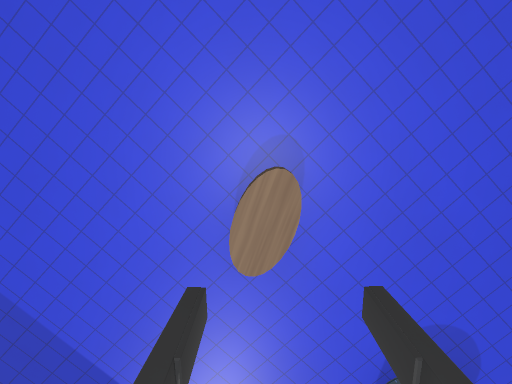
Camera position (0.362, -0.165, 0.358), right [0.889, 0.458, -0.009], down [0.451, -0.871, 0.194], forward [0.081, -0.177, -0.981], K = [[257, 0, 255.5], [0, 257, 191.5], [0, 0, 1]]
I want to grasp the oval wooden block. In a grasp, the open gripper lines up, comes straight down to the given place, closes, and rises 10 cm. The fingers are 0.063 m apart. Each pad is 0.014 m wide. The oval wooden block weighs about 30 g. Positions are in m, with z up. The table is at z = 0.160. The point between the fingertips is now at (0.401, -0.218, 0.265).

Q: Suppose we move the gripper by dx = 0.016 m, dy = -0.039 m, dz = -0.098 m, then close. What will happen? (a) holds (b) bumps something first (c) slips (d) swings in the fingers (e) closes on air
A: c

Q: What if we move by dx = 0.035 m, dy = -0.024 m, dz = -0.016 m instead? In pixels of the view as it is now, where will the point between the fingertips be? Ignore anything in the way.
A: (320, 351)

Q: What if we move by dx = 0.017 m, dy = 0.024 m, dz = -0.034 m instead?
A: (329, 238)

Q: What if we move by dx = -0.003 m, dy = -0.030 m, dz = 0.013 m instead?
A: (243, 383)

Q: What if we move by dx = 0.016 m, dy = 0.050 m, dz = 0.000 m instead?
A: (386, 213)
